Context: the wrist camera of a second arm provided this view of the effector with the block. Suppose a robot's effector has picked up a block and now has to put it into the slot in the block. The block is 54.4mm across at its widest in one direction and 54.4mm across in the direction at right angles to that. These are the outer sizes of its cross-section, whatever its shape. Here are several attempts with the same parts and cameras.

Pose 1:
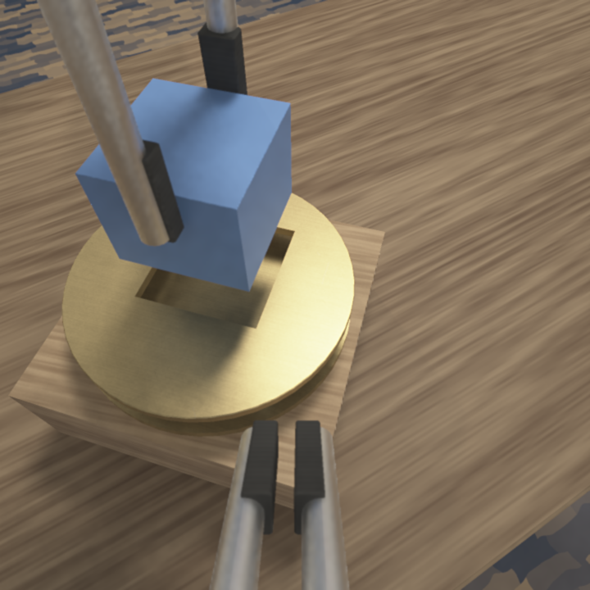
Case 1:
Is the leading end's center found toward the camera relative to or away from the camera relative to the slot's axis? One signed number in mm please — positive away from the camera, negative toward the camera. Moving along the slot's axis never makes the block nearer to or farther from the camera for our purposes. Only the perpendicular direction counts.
0

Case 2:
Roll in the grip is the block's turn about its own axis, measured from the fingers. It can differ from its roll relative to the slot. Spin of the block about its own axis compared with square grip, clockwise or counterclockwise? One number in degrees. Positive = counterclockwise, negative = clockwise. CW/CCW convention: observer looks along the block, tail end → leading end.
0.0

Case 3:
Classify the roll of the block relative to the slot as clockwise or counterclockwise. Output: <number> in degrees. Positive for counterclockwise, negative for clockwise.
0.0

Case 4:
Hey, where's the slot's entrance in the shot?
(218, 262)

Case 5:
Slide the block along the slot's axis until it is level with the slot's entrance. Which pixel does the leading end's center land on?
(218, 262)

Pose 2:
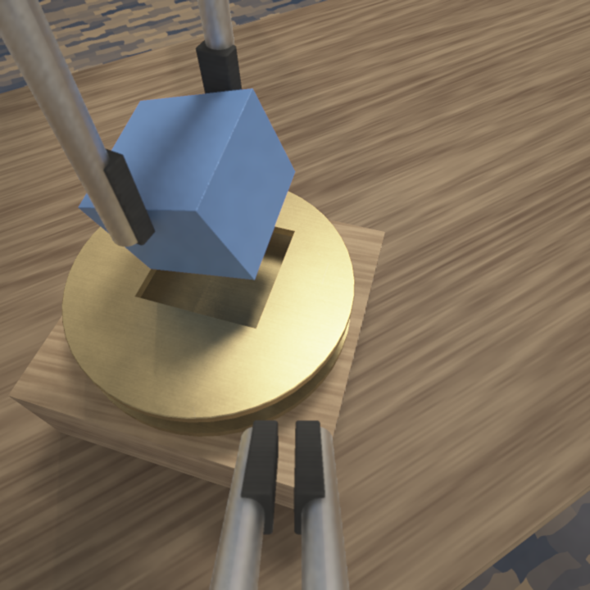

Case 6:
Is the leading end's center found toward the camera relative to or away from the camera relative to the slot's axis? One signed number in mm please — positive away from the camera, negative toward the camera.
8

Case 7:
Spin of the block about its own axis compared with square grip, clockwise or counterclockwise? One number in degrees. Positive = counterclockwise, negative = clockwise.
5.6

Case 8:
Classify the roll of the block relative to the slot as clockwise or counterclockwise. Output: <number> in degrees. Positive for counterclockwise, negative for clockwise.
-2.1

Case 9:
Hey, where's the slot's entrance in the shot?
(218, 262)

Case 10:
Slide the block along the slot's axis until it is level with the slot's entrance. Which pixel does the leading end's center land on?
(227, 247)

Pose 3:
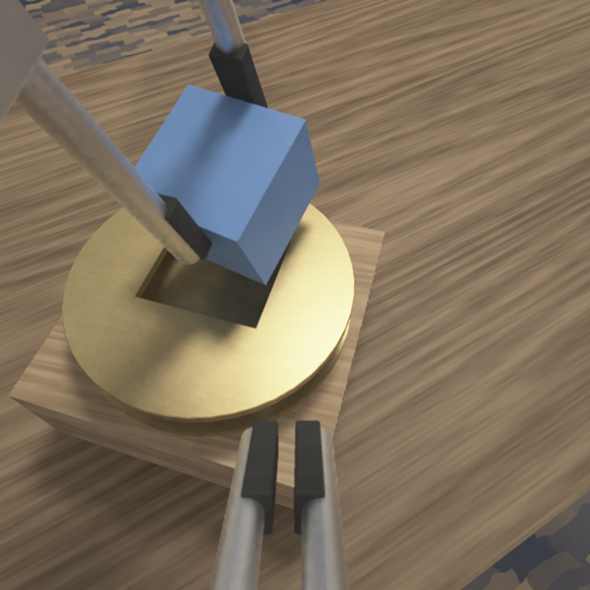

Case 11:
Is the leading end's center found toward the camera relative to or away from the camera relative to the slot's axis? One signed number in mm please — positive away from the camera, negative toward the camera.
17

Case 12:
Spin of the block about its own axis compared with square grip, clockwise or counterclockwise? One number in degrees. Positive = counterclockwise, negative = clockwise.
-7.8

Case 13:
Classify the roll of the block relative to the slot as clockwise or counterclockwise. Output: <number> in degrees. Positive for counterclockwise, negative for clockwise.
-11.5

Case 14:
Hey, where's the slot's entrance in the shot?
(218, 262)

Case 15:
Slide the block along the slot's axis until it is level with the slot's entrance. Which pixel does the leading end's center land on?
(244, 229)

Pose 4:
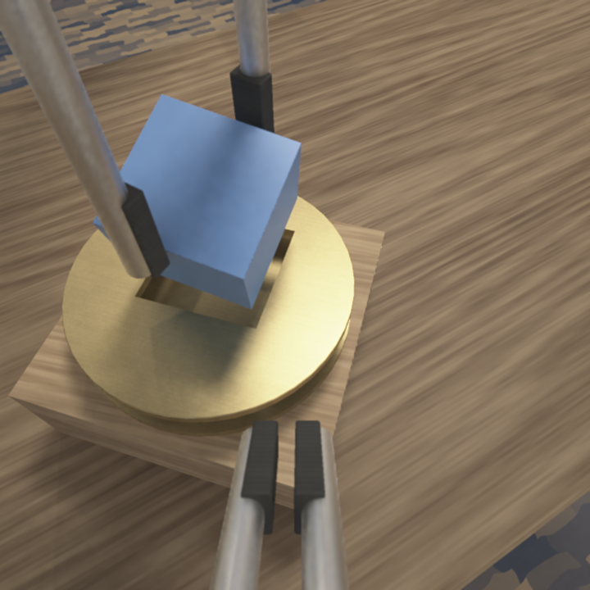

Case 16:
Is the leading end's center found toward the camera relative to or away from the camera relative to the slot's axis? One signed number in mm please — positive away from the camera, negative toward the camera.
4

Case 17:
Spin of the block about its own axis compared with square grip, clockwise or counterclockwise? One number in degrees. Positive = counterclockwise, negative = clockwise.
11.9

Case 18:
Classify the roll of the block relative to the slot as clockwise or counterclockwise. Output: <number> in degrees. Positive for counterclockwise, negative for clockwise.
-3.6

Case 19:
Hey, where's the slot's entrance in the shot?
(218, 262)

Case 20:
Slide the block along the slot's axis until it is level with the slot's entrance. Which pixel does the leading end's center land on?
(222, 255)

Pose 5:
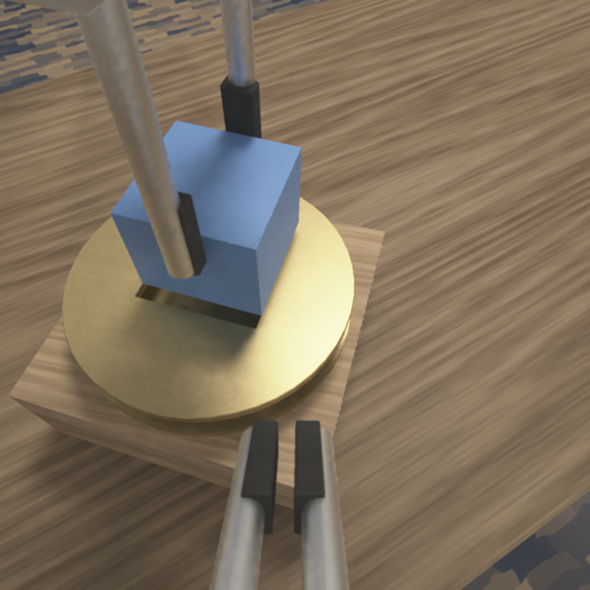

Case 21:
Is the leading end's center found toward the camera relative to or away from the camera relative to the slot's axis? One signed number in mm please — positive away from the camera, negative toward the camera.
1

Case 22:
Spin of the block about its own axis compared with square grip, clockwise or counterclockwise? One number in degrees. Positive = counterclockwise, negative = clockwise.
0.0

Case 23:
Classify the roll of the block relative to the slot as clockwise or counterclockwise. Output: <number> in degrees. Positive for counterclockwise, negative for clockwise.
0.0

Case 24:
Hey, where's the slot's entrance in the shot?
(218, 262)

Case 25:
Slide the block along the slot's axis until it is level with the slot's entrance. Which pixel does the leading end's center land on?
(226, 259)

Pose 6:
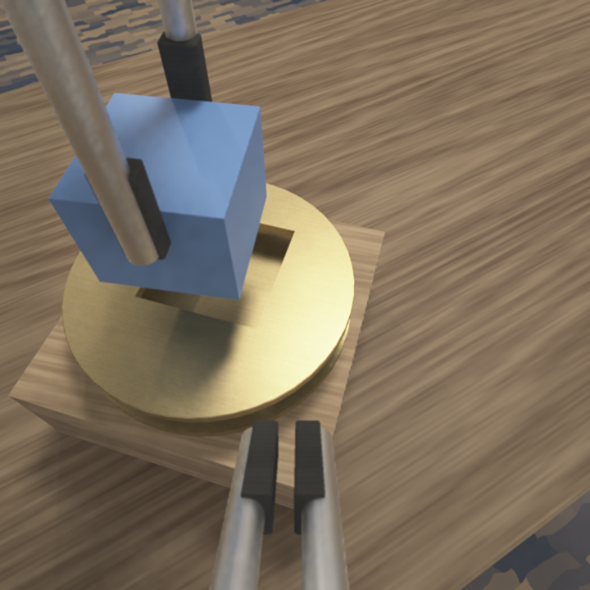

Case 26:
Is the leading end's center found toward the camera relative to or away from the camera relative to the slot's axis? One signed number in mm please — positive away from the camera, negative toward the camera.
-4

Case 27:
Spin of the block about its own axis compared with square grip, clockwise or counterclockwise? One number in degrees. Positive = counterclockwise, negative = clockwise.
-1.3

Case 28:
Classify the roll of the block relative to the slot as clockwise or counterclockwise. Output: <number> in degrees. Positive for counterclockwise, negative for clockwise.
7.9

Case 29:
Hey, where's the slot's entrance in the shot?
(218, 262)

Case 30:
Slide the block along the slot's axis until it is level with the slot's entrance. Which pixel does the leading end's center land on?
(200, 273)

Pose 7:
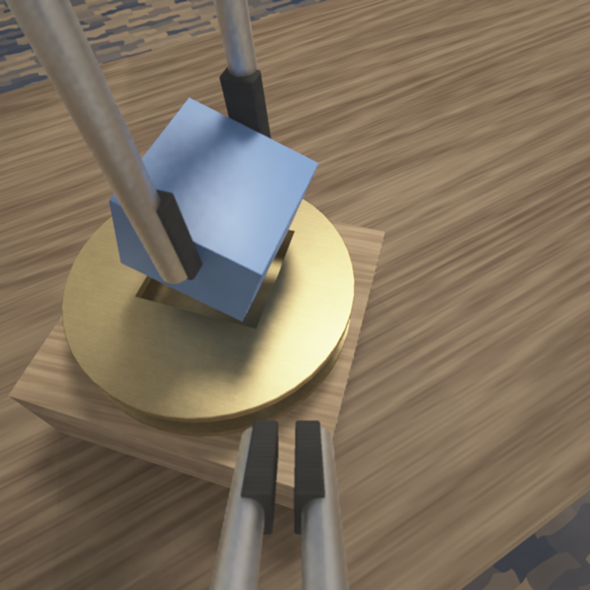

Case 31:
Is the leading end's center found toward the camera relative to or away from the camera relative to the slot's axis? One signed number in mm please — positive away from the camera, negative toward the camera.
-1

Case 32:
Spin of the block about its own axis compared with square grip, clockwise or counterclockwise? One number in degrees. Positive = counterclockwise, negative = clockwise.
-0.1

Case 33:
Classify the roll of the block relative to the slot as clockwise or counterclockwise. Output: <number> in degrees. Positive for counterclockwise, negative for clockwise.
-4.3

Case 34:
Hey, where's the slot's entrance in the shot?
(218, 262)

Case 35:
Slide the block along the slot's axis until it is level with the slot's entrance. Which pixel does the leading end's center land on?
(217, 263)

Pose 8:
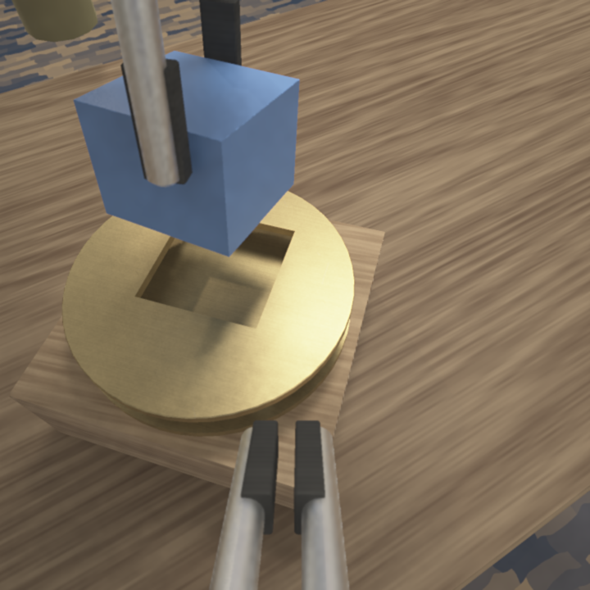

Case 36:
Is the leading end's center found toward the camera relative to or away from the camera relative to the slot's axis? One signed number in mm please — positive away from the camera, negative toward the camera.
7

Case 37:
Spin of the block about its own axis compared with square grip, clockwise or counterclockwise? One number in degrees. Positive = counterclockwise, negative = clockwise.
-16.0

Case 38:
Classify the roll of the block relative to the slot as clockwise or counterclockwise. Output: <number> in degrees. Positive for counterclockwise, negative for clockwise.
-8.3

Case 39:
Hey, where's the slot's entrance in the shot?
(218, 262)

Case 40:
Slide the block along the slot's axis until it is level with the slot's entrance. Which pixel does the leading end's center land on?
(217, 251)
